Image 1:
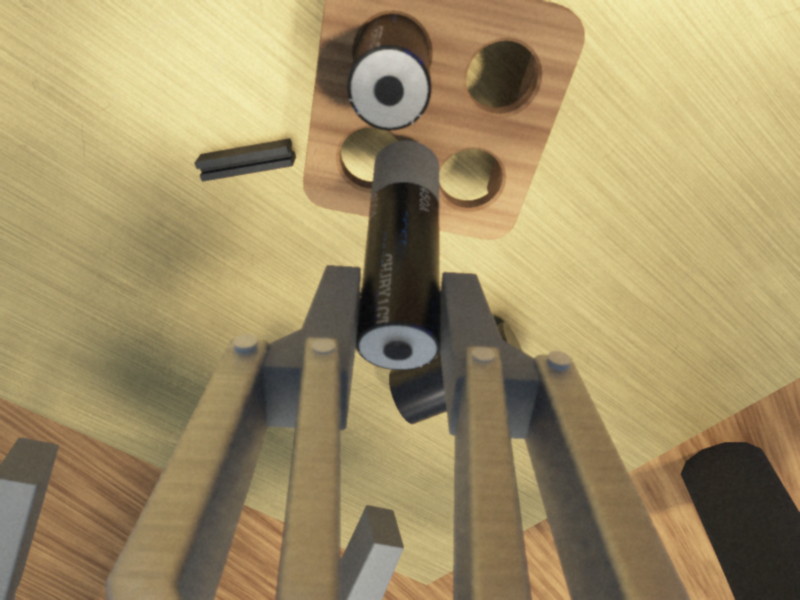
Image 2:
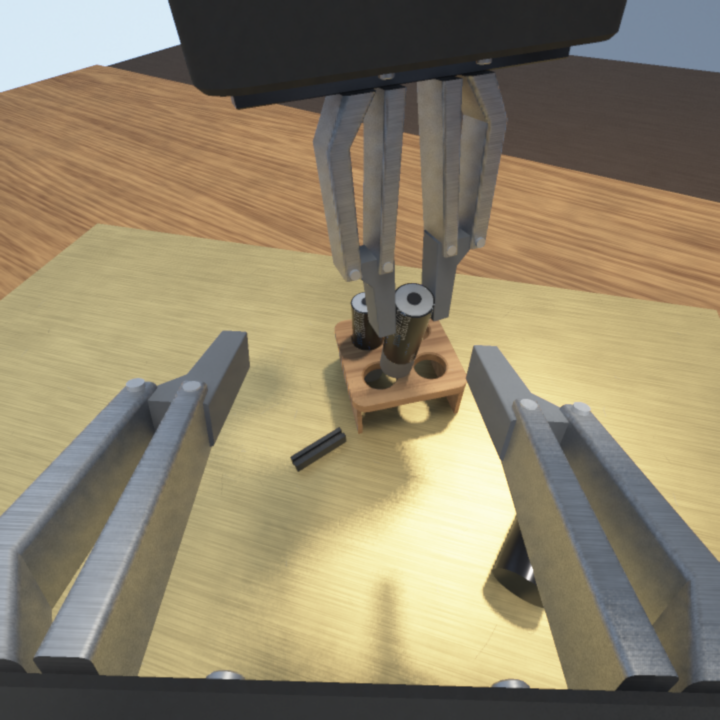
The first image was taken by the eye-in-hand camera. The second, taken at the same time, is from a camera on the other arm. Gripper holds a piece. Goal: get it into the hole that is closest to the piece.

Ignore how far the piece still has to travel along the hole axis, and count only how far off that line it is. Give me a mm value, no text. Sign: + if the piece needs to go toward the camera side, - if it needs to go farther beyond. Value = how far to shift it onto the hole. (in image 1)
-0.9
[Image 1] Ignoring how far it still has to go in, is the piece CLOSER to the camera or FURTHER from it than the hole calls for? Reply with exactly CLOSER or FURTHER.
CLOSER
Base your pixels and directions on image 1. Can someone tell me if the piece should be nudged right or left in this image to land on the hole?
It should be nudged left.
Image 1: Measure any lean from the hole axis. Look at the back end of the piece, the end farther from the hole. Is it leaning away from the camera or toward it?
Away
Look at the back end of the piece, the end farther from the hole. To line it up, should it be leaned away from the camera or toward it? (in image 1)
Toward it
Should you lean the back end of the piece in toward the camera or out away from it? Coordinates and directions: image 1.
toward
